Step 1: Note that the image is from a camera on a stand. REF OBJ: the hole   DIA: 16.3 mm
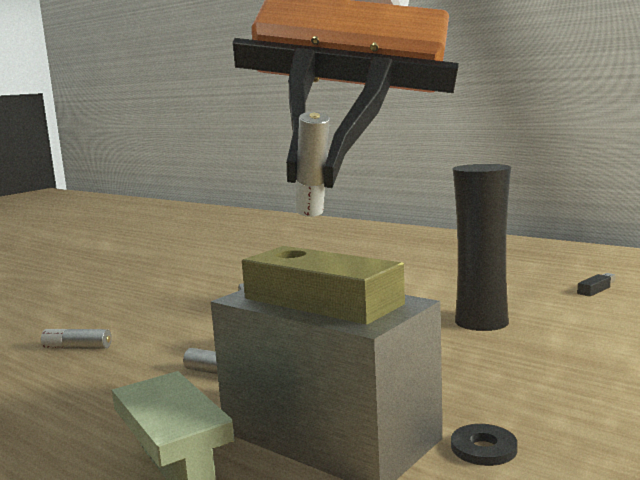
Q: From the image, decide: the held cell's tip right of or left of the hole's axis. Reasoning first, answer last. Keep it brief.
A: Lower end at (309, 210), hole at (291, 254)
Gap along the axis ≈ 24.7 mm
Pushed straight in, it lands at (311, 257)
Its miss has a component of 20.7 px right
Scale that way ≈ 1.92 px/mm
Offset = 20.7 / 1.92 = 10.8 mm
Answer: Right
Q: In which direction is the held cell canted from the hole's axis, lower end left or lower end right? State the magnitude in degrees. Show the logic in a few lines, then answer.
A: Lower end at (309, 210)
50 mm back along its center line: (314, 117)
If it were straight, that would be at (303, 109)
The difference has a component of 10.3 px right
At about 2.09 px/mm, that's 10.3 / 2.09 = 4.9 mm
Its back end leans asin(4.9 / 50) = 6° that way, so its lower end points left
Answer: 6 degrees left
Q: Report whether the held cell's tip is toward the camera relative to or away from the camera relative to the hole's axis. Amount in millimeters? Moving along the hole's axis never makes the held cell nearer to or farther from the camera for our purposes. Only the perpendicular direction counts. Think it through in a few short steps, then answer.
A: Lower end at (309, 210), hole at (291, 254)
Gap along the axis ≈ 24.7 mm
Pushed straight in, it lands at (311, 257)
Its miss has a component of 4.4 px toward the camera
Scale that way ≈ 0.48 px/mm
Offset = 4.4 / 0.48 = 9.2 mm
Answer: 9.2 mm toward
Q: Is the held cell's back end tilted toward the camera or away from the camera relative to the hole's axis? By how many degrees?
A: 19 degrees toward
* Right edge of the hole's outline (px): (306, 253)
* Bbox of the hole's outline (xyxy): [275, 250, 306, 258]
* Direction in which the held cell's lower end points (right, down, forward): [-0.06, 0.85, 0.53]
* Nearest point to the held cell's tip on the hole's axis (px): (287, 208)
